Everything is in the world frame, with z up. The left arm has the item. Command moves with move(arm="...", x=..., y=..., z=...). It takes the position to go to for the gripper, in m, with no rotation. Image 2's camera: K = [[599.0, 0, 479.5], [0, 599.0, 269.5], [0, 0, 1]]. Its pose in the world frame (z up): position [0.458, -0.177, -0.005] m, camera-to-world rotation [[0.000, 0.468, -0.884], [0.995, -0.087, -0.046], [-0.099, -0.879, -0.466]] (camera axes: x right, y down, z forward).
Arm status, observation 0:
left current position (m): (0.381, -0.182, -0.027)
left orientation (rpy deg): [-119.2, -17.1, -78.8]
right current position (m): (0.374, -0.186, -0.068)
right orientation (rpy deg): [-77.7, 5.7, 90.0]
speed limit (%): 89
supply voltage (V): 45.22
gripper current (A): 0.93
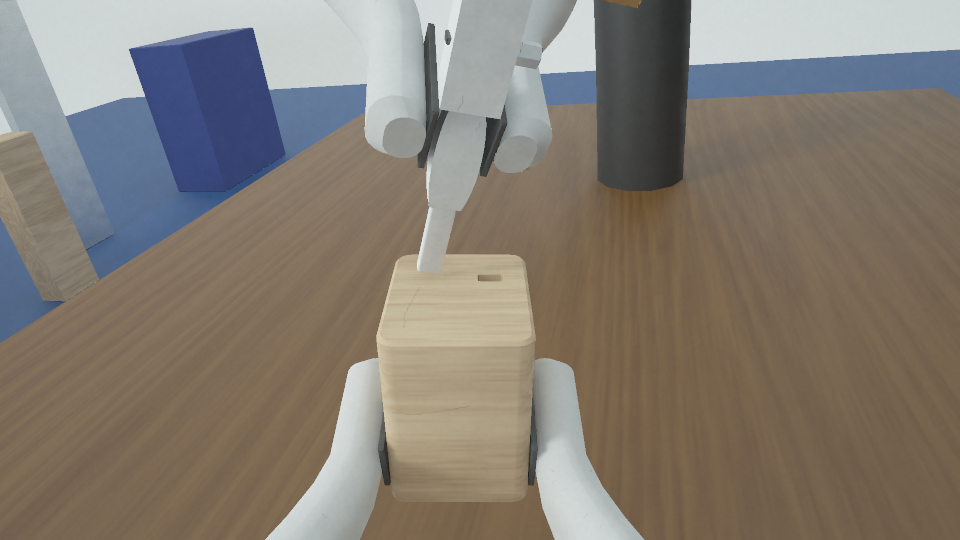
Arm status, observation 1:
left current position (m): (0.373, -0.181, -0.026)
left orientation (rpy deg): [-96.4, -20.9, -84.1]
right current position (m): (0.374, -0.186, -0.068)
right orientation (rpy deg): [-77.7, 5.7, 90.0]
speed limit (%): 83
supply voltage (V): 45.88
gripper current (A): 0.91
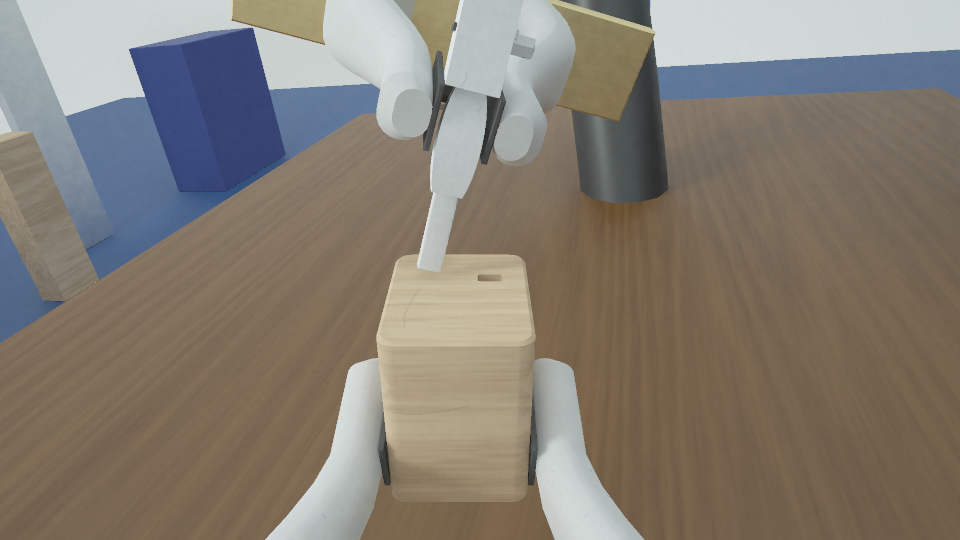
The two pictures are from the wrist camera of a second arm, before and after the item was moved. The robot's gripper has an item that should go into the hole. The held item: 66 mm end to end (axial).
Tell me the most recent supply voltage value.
45.88 V
